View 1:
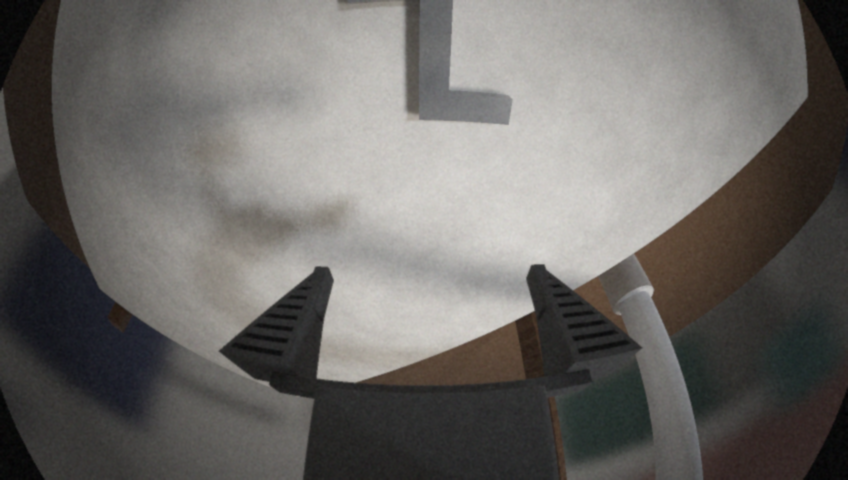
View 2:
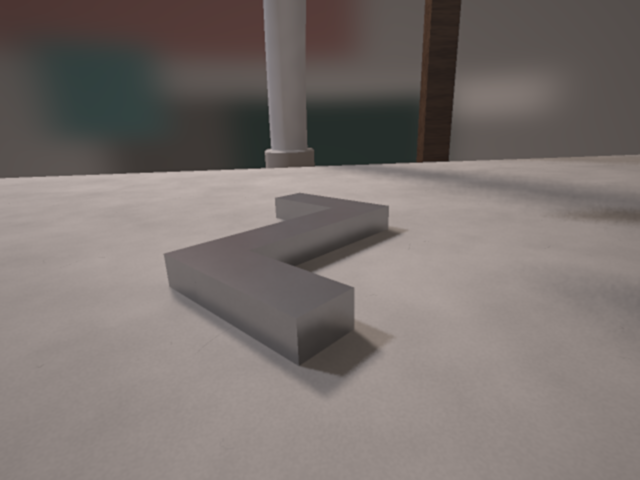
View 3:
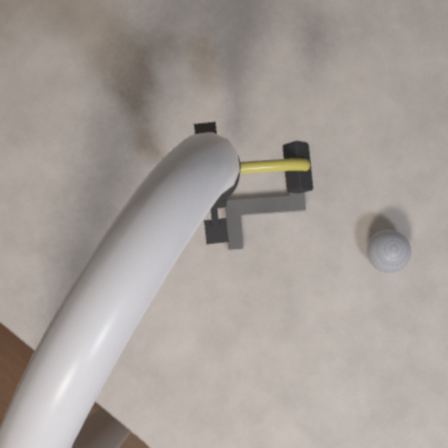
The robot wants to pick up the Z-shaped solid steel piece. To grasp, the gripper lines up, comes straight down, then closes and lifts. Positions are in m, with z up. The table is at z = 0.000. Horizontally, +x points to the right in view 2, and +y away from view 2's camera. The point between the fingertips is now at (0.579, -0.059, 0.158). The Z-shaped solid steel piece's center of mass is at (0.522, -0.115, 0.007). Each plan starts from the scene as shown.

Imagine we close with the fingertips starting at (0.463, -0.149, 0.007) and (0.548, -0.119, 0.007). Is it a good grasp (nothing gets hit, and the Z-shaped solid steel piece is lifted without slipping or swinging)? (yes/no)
no

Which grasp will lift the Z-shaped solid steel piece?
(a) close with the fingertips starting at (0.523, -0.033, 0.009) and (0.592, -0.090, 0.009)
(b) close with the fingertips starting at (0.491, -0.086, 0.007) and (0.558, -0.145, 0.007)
(b)

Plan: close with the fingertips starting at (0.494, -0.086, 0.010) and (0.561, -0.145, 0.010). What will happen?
It's held firmly, and lifts cleanly.

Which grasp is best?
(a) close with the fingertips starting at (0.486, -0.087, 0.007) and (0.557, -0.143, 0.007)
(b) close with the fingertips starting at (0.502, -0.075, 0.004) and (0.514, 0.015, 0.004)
(a)

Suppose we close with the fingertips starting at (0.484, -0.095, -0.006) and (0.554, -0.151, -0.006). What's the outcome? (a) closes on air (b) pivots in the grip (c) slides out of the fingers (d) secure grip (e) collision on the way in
e
